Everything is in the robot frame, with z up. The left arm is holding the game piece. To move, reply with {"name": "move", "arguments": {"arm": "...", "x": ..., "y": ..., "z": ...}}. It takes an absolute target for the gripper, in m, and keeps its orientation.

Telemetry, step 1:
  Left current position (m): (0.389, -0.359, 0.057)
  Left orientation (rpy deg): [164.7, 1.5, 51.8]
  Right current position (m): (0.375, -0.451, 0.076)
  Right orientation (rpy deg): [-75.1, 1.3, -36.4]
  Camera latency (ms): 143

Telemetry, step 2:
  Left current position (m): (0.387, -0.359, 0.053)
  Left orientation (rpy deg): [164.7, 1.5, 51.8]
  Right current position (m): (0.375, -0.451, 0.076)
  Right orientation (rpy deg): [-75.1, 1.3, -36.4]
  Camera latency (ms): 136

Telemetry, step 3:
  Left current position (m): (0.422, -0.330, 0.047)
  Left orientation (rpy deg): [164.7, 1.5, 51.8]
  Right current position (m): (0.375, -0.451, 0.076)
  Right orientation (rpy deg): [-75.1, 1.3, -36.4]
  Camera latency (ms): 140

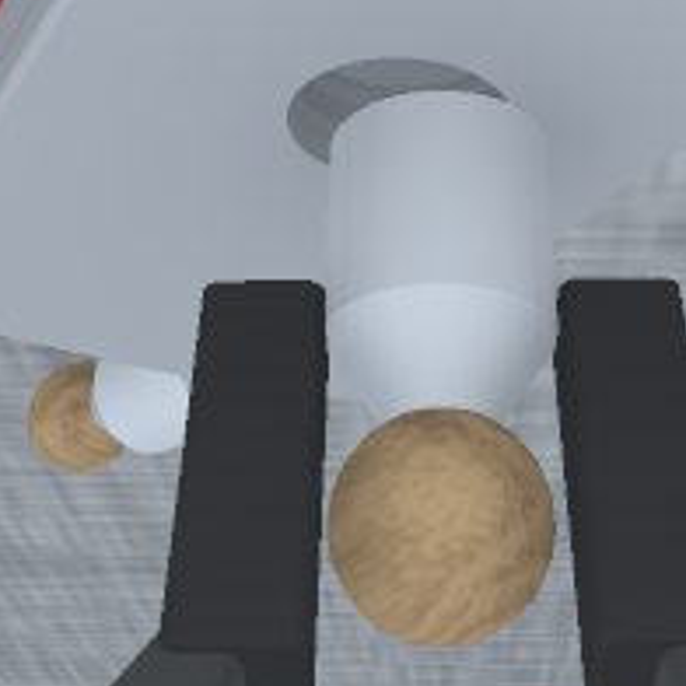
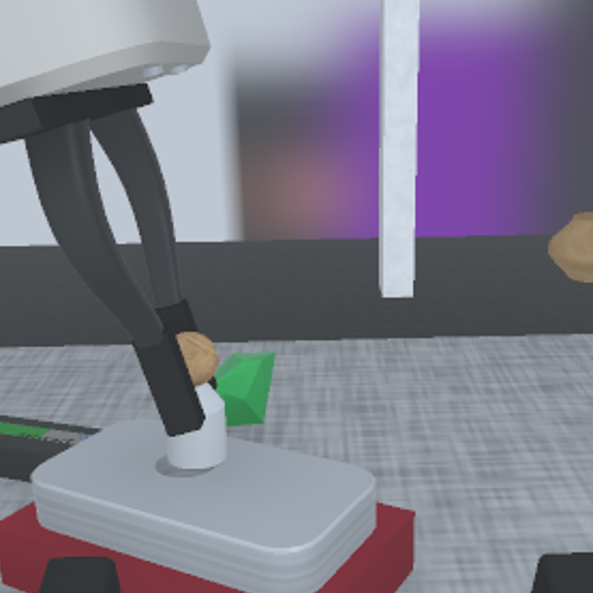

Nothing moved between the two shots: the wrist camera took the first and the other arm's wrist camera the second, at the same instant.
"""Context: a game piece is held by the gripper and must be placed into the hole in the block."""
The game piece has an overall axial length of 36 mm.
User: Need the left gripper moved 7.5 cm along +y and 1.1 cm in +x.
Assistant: {"name": "move", "arguments": {"arm": "left", "x": 0.433, "y": -0.255, "z": 0.047}}
